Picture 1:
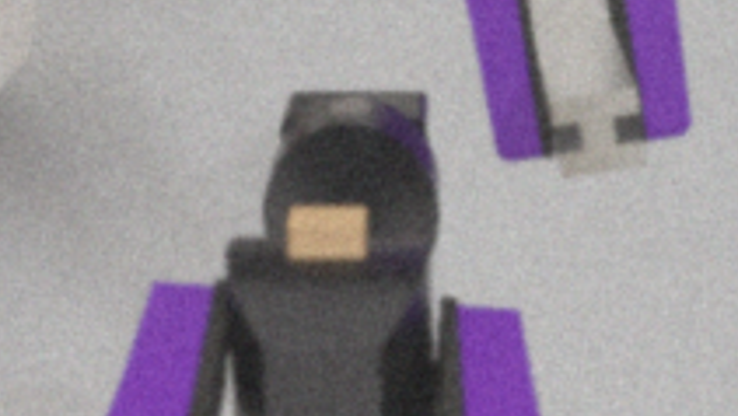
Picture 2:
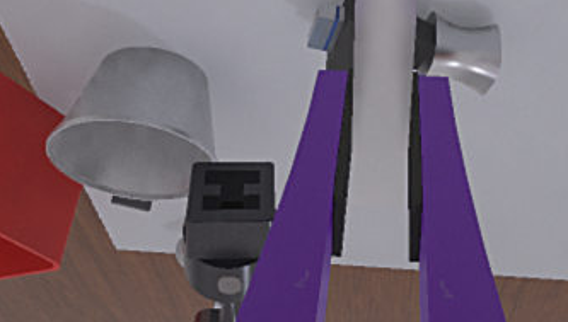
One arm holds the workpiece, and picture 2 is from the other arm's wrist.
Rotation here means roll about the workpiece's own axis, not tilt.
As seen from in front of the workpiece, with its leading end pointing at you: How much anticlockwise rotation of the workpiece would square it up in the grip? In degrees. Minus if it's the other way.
5
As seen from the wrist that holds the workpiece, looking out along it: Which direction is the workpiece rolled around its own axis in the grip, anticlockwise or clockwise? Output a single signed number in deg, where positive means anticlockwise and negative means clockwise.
5
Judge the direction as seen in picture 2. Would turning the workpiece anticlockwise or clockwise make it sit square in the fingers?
Anticlockwise
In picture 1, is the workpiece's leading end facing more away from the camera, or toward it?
Away
